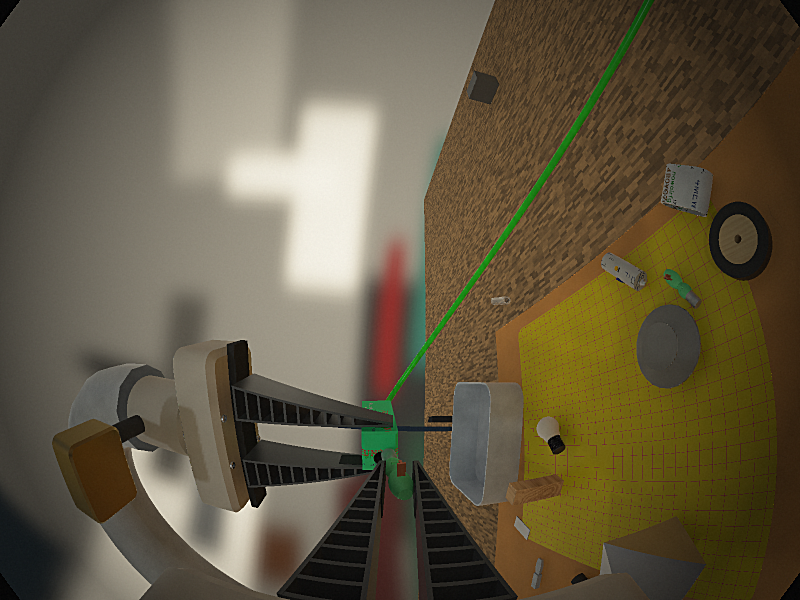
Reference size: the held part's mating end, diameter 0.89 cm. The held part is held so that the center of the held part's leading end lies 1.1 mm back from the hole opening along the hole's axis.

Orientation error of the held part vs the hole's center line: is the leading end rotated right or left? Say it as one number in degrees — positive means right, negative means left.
-7

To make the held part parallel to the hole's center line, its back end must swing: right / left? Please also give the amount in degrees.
7 deg left

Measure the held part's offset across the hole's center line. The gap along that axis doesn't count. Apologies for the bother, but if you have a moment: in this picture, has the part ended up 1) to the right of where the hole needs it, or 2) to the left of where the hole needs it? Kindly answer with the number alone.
1

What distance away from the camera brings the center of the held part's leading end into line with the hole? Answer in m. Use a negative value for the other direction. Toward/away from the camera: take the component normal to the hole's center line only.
0.0030

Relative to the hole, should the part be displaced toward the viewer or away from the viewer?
Away from the viewer
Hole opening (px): (381, 458)
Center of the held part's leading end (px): (388, 454)
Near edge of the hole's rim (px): (380, 451)
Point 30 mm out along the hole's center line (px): (385, 486)
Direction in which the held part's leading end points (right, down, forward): [-0.23, -0.01, 0.97]
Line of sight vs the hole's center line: 31 deg
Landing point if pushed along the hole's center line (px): (387, 453)
